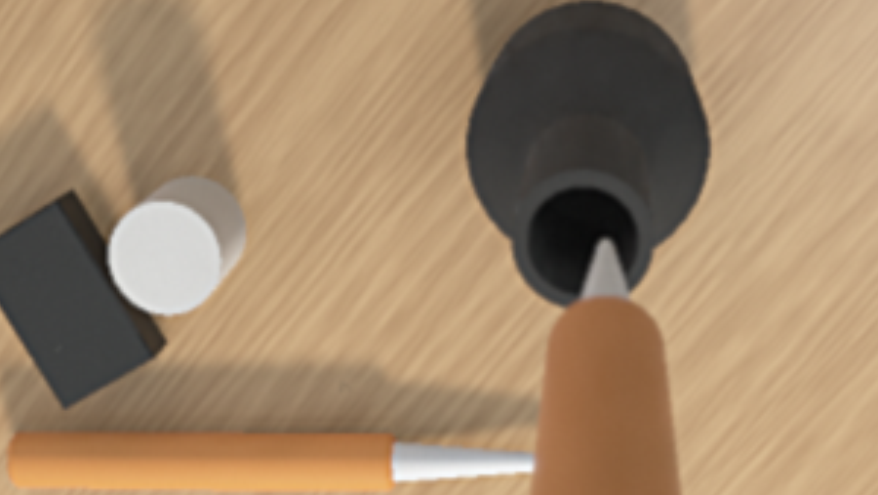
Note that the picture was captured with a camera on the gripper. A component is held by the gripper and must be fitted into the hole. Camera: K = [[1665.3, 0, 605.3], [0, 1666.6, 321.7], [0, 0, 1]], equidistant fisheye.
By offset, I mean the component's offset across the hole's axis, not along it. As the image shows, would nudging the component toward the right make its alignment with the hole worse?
Yes

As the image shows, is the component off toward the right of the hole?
Yes

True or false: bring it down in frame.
True

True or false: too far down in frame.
False

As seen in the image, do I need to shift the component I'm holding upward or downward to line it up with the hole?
downward
